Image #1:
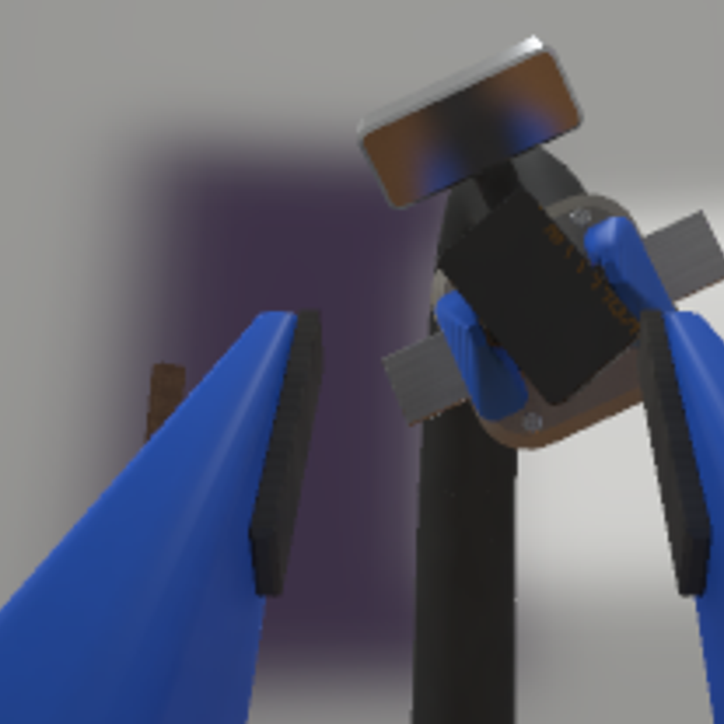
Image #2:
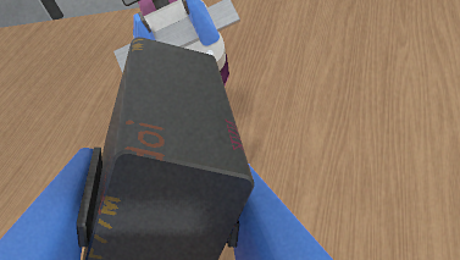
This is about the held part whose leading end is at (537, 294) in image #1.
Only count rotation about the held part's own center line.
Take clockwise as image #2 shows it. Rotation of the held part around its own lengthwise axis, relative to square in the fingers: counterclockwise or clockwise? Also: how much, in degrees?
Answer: clockwise, 15°

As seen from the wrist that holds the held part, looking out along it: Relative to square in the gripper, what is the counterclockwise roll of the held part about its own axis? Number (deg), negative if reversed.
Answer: -15
